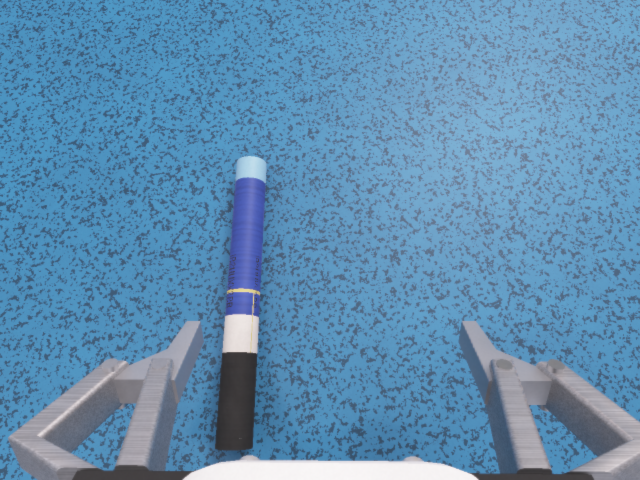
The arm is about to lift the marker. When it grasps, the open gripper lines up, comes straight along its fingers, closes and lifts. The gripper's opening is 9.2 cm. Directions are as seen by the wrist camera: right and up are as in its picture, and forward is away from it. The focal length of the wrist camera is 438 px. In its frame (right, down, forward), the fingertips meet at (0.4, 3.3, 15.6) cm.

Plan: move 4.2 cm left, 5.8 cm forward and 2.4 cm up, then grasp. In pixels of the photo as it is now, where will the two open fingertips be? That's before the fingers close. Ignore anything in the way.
(147, 259) and (335, 258)

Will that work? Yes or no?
Yes

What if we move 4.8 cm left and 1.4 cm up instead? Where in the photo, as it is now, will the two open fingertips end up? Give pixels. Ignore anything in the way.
(68, 291) and (324, 291)
